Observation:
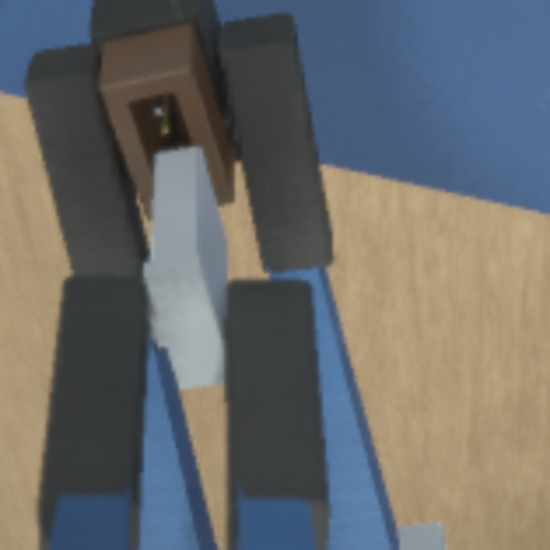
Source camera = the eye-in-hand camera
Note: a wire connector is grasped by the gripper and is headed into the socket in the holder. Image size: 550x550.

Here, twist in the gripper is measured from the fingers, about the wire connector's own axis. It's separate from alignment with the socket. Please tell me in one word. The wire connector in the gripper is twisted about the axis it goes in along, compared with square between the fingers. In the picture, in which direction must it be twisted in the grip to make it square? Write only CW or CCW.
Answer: CW
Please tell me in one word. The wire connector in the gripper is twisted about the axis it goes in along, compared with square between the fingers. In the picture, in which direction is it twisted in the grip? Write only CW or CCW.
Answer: CCW
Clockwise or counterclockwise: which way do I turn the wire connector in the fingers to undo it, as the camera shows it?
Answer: clockwise
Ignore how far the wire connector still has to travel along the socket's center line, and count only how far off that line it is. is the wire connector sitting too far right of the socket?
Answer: yes
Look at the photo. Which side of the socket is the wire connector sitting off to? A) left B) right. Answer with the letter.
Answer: B
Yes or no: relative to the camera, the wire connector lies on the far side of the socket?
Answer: Yes
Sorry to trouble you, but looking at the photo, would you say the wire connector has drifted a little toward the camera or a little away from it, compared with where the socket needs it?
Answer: away
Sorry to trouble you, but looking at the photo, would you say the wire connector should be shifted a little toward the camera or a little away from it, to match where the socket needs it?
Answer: toward
